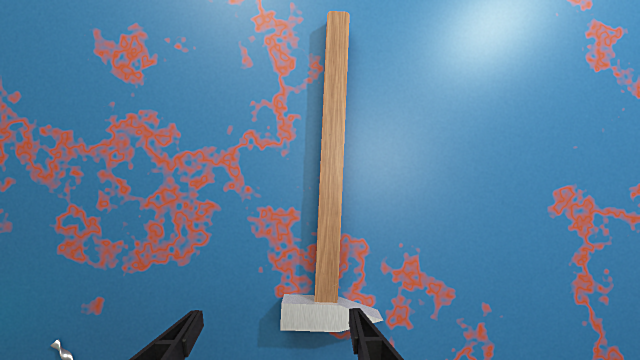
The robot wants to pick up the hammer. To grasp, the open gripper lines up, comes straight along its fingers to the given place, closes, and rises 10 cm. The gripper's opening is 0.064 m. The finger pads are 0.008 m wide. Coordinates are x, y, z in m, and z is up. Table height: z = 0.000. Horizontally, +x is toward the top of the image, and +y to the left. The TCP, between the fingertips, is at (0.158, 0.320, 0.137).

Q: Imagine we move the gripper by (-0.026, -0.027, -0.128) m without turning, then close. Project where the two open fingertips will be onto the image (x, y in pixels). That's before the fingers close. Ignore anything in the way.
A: (288, 285) and (361, 284)

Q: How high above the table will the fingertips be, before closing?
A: 0.009 m

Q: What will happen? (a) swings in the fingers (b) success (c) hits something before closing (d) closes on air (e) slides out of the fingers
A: b
